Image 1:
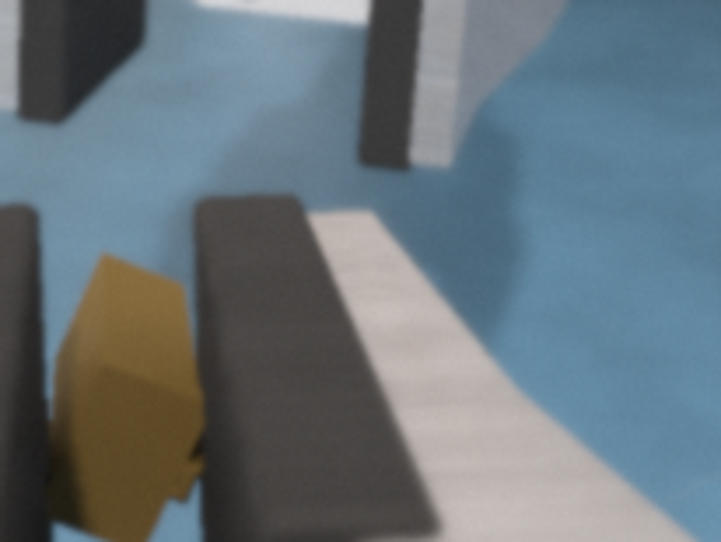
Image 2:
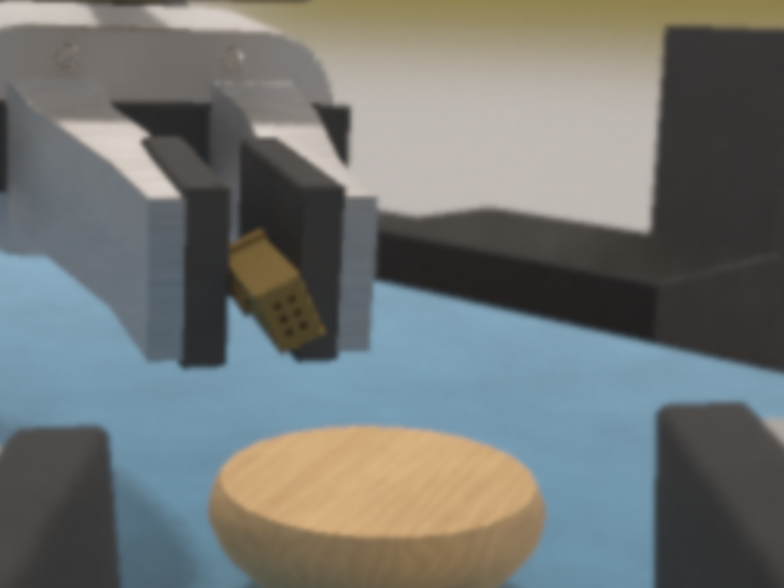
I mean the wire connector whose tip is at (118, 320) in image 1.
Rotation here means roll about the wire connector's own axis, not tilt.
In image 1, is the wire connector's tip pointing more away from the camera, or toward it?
away
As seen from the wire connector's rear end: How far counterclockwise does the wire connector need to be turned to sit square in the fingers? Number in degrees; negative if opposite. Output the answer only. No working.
25
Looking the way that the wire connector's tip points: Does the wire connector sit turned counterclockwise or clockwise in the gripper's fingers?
clockwise
